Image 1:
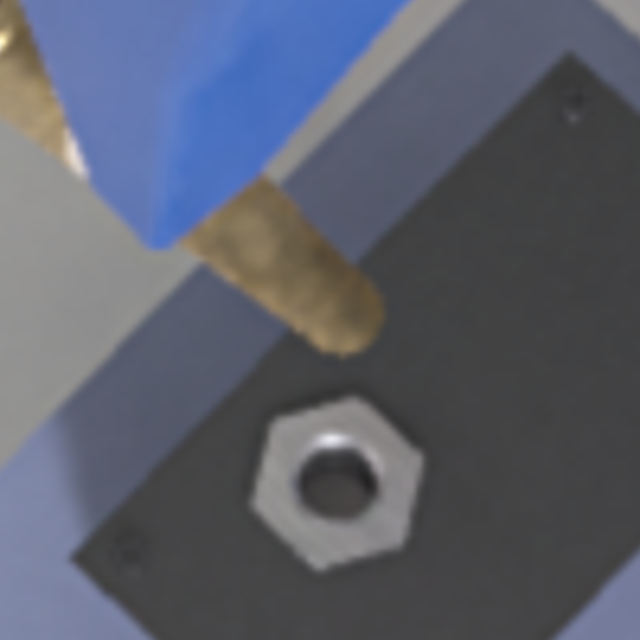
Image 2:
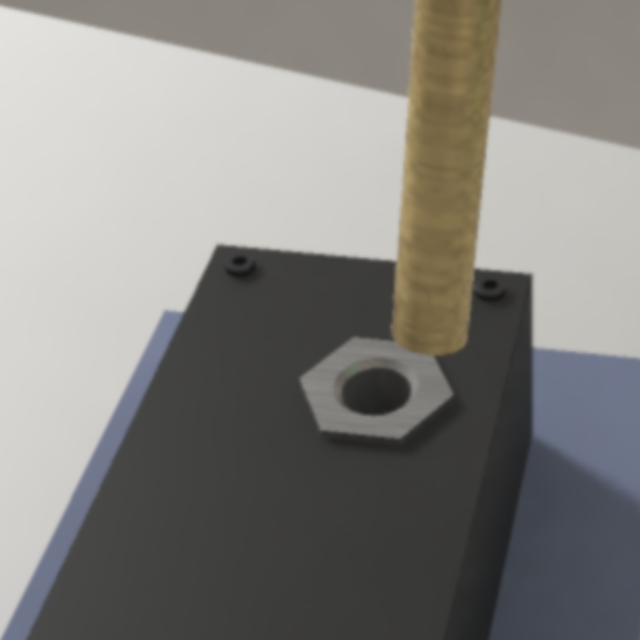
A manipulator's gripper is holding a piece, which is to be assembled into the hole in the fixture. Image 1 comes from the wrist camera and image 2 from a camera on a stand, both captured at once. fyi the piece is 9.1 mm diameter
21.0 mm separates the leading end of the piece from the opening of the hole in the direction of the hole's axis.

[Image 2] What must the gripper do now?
Tilt the piece's top 7.2 degrees to the left and 9.1 degrees nearer to the camera, pivoting on its tip. Move the piece 7 mm to the left and 14 mm further from the camera. Then push it straight in.
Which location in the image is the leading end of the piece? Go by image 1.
(342, 313)
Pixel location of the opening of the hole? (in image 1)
(337, 482)
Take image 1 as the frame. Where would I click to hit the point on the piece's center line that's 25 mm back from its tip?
(300, 275)
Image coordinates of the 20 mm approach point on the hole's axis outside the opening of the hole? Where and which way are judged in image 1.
(340, 455)
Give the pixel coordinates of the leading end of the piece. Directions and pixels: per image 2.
(429, 334)
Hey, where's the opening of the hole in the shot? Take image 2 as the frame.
(375, 386)
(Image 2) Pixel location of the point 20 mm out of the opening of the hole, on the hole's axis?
(365, 271)
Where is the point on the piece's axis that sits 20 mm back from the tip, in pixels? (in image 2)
(442, 184)
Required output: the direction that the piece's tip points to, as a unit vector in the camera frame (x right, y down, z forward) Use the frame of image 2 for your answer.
[-0.08, 0.83, 0.55]
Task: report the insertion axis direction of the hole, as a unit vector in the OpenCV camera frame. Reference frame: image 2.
[0.03, 0.73, 0.69]
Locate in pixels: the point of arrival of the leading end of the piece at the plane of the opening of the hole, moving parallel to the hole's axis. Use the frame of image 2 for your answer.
(436, 456)
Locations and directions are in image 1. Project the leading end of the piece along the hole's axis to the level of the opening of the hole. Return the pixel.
(339, 352)
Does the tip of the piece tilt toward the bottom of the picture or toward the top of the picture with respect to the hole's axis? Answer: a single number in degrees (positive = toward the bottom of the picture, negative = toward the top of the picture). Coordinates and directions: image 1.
-4.4
